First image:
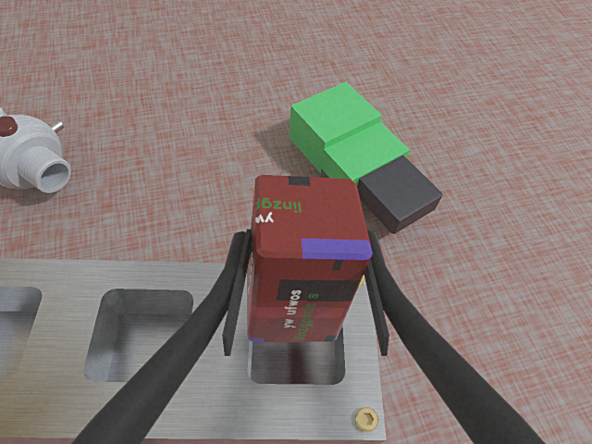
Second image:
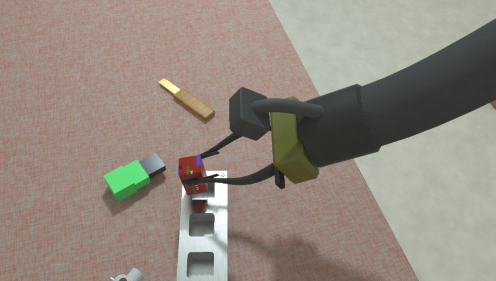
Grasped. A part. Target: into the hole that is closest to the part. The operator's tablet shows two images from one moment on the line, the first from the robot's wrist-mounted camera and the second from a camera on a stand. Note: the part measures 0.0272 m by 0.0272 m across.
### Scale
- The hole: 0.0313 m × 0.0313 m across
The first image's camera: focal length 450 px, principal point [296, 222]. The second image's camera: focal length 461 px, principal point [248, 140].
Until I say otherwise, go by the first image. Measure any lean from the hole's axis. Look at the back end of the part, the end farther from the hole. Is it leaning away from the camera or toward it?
Away
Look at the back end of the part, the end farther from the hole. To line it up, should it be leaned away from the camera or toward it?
Toward it
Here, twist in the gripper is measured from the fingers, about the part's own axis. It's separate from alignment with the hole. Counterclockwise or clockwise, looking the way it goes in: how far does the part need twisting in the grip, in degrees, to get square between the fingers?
clockwise, 5 degrees
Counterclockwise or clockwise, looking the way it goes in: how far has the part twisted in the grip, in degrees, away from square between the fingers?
counterclockwise, 5 degrees
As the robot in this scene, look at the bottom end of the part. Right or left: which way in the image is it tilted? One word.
left
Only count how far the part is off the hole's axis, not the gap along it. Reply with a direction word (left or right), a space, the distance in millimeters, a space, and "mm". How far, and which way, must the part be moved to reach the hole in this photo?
right 3.4 mm
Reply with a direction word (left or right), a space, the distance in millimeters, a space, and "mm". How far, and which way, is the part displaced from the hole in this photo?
left 3.4 mm
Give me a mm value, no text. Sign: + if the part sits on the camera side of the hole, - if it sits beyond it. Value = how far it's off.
-5.6
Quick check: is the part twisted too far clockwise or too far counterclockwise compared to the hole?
counterclockwise
